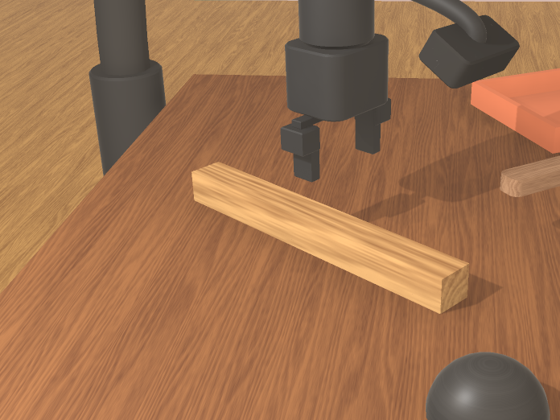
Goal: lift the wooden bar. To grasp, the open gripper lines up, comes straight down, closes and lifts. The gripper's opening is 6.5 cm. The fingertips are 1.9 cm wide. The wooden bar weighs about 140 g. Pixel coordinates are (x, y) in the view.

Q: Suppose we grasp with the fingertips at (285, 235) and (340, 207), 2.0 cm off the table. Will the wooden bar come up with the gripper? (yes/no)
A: yes
